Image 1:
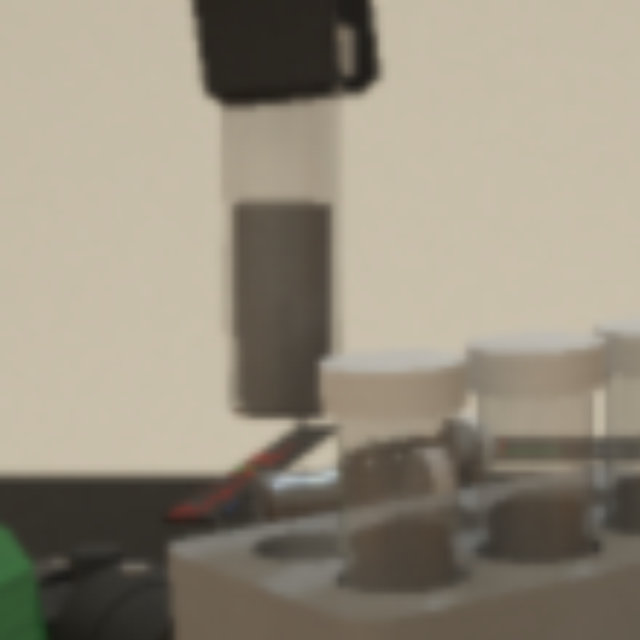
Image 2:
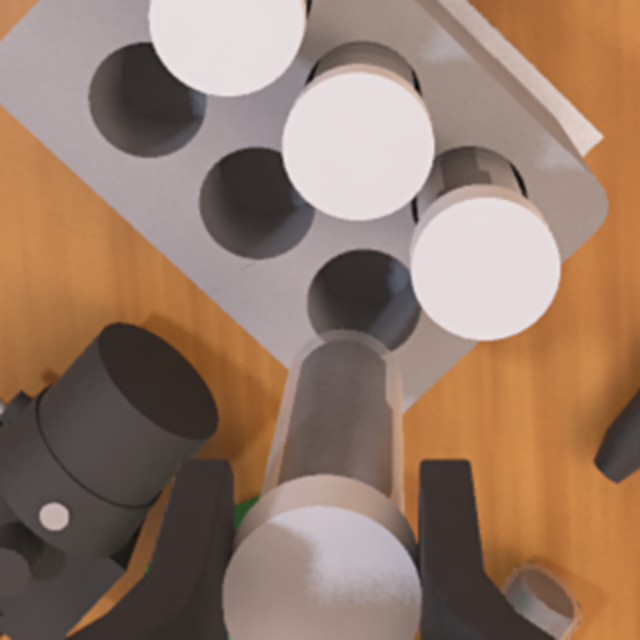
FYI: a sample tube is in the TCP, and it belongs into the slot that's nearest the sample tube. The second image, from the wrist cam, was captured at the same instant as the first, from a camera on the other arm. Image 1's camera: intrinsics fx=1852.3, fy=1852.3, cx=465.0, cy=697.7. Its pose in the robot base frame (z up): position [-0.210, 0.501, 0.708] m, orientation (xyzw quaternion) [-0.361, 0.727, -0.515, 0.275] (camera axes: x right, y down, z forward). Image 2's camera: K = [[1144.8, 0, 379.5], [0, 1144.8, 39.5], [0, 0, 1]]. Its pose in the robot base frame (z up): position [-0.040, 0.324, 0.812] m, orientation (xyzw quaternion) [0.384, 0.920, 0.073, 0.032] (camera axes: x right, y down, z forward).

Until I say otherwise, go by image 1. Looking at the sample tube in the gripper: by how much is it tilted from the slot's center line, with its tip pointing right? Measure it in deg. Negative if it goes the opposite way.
-3

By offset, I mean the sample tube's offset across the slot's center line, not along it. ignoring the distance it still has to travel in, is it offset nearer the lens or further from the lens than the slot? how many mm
further from the lens, 3.3 mm

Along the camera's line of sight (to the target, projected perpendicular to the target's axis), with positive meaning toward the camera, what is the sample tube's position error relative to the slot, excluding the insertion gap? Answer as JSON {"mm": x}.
{"mm": -3.3}

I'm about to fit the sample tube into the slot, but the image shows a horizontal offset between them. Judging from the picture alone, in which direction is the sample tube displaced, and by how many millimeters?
Left, 3.0 mm.
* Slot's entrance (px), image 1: [312, 545]
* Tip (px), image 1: [283, 411]
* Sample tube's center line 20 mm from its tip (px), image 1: [281, 265]
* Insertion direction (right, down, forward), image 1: [0.03, 0.95, 0.32]
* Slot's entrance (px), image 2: [364, 304]
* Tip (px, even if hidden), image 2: [344, 381]
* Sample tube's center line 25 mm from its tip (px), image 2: [335, 469]
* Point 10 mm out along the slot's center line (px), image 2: [362, 330]
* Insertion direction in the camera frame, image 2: [0.00, -0.16, 0.99]
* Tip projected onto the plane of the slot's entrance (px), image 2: [348, 326]
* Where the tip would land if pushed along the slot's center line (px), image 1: [291, 541]

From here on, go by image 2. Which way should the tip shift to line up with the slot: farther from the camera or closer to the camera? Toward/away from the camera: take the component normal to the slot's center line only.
Closer

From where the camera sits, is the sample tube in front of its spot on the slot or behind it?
behind
